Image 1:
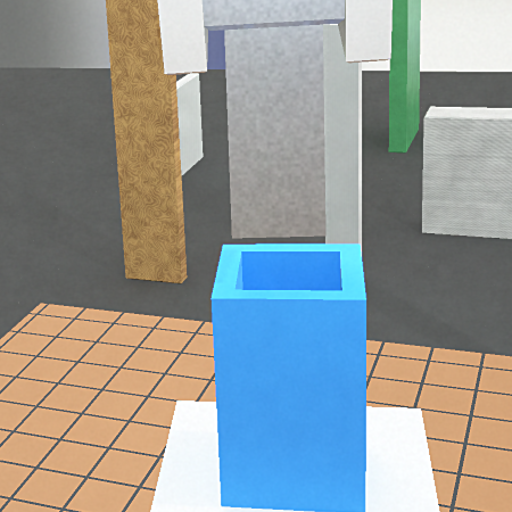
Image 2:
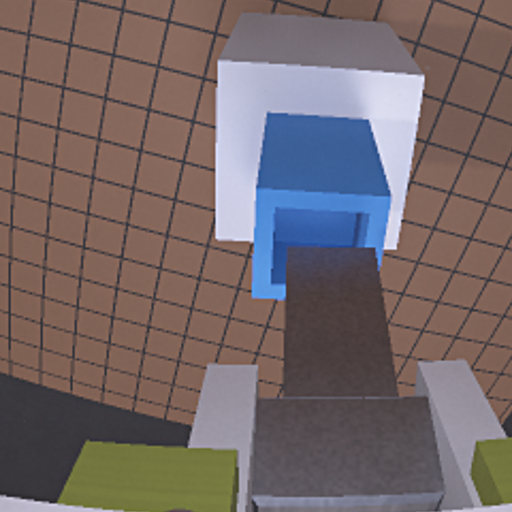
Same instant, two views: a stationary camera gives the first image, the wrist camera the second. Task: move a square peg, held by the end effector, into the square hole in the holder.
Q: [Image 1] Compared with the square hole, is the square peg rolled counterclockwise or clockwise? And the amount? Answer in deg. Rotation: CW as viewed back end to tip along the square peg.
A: 4° counterclockwise
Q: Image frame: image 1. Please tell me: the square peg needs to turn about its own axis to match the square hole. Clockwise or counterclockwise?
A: Clockwise
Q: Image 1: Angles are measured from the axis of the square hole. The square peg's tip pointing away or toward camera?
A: toward
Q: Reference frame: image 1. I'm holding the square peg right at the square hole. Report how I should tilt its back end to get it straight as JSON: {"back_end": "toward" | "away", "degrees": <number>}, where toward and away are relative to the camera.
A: {"back_end": "toward", "degrees": 4}
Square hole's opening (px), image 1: (289,270)
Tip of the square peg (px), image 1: (277,224)
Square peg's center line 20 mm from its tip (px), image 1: (274,130)
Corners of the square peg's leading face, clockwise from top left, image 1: (232,214), (319,211), (326,236), (231,238)
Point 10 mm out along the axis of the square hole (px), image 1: (288,225)
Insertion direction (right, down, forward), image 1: [0.08, 0.95, 0.30]
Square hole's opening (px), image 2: (318,250)
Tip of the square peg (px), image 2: (329,280)
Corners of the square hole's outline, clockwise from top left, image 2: (275,207), (369,213), (358,289), (270,284)
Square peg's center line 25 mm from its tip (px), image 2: (334,366)
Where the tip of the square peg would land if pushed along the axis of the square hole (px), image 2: (327,256)
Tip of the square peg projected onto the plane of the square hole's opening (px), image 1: (278,267)
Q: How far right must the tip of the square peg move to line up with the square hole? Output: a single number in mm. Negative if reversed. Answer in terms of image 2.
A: -2.1
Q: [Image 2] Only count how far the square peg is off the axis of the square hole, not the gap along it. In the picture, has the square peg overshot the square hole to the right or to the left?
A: It has overshot to the right.
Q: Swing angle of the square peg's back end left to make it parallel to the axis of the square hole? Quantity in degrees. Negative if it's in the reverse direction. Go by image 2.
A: 0
